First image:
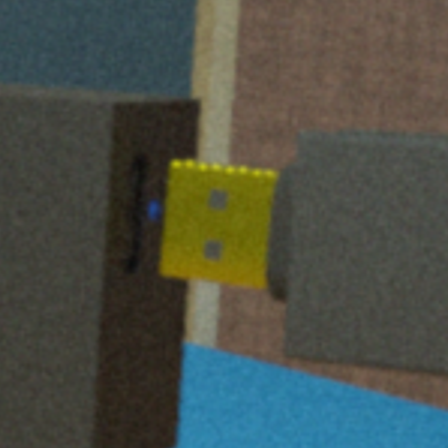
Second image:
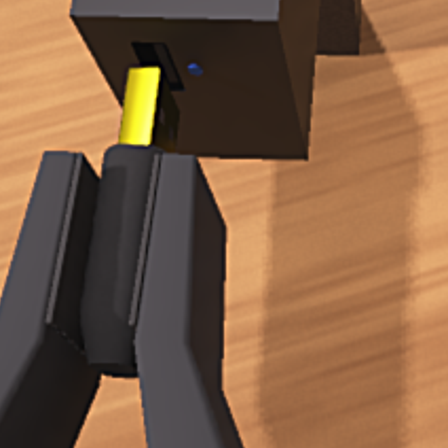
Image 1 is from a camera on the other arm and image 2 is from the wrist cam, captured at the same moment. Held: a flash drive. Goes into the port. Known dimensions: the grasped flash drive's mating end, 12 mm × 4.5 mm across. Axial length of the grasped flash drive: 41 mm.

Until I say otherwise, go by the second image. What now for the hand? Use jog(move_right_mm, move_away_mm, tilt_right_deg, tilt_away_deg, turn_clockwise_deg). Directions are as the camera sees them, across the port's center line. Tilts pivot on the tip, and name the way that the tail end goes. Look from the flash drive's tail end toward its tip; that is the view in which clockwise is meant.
jog(0.0, 0.0, -1, -1, -1)
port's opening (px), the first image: (136, 214)
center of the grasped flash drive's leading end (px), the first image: (170, 217)
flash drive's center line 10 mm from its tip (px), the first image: (262, 228)
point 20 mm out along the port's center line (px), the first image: (320, 231)
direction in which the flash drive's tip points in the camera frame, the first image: [-0.90, -0.12, 0.42]
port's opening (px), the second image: (159, 67)
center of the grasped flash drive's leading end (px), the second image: (155, 90)
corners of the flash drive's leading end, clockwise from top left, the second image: (128, 66), (160, 67), (181, 111), (151, 110)
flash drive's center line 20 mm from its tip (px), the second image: (137, 218)
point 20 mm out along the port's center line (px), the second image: (140, 191)
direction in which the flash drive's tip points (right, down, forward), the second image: [0.02, -0.94, 0.34]
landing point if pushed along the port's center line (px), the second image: (159, 67)
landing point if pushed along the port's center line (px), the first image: (136, 214)
